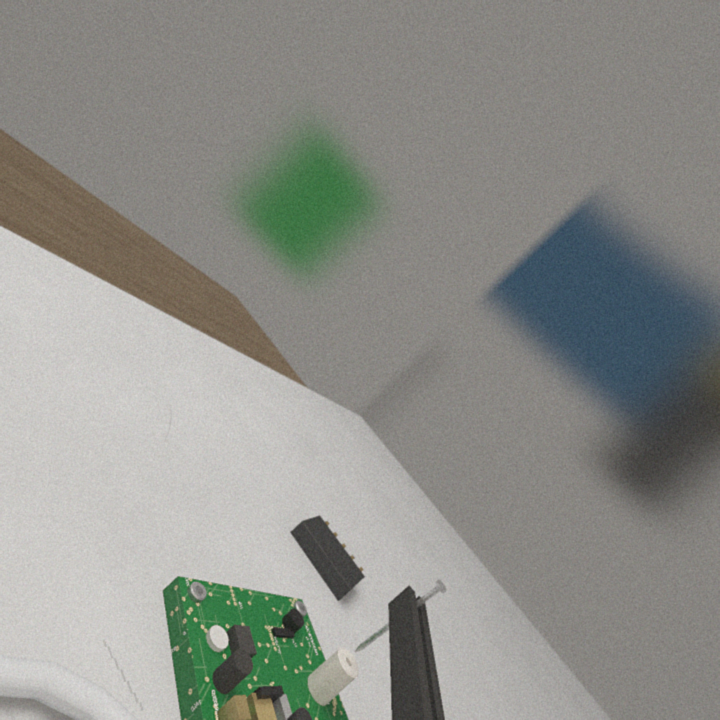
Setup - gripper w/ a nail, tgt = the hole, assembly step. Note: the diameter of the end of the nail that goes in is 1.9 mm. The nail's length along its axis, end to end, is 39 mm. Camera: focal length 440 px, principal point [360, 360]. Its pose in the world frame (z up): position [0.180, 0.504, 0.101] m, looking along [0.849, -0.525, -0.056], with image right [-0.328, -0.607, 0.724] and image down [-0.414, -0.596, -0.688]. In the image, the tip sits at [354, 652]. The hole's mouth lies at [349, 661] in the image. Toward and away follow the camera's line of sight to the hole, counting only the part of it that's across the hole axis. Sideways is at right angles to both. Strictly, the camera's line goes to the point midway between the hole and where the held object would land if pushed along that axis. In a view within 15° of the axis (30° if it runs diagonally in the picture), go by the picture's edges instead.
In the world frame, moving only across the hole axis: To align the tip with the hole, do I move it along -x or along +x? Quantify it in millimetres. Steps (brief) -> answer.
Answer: Move down in the image ≈ 1.0 mm, along [-0.85, -0.53, 0.00]
Move farther from the camera ≈ -1.8 mm, along [0.53, -0.85, 0.00]
x: 1.0 × -0.85 + -1.8 × 0.53 = -1.8 mm
Answer: -x, 1.8 mm
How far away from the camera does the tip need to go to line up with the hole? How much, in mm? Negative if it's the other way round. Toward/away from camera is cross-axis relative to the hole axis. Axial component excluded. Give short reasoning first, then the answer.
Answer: Tip at [354, 652], hole at [349, 661]
Gap along the axis ≈ 2.4 mm
Pushed straight in, it lands at [349, 656]
Its miss has a component of 2.6 px farther from the camera
Scale that way ≈ 1.45 px/mm
Offset = 2.6 / 1.45 = 1.8 mm
Answer: -1.8
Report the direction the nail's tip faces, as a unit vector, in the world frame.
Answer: [0.11, -0.05, -0.99]
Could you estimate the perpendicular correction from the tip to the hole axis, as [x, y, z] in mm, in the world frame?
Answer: [-1.8, 1.0, 0.0]
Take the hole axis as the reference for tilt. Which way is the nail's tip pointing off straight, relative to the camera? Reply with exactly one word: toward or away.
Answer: away
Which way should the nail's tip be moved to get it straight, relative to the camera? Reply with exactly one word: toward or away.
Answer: toward
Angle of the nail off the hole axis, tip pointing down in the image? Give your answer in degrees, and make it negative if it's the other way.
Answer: -4
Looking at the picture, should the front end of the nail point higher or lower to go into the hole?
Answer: lower
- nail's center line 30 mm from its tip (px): [421, 601]
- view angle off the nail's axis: 58°
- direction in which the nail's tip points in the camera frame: [-0.72, 0.67, 0.18]
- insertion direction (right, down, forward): [-0.72, 0.69, 0.06]
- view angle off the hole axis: 63°
